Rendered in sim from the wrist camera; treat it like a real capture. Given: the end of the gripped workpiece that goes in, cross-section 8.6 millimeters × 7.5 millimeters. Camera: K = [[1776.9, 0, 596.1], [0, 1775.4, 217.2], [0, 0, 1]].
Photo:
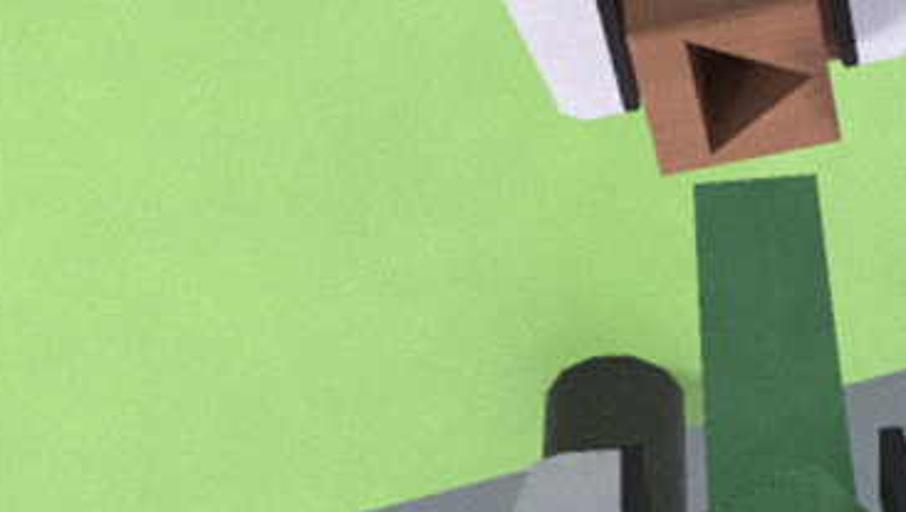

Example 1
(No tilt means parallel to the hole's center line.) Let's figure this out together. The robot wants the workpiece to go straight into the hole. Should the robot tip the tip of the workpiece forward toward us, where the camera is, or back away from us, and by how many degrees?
Back away from us, 10 degrees.
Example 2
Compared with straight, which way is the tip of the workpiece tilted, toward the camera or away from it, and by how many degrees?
Toward the camera, 10°
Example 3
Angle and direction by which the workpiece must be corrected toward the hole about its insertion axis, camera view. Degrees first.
24° clockwise
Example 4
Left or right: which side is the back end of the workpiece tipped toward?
Left
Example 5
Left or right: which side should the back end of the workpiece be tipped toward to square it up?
Right
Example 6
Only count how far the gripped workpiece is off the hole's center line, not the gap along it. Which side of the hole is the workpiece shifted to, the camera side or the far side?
The far side, 2 mm.
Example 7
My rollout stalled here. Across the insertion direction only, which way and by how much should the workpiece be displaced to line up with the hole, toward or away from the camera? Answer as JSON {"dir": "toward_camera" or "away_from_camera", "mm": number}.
{"dir": "toward_camera", "mm": 2}
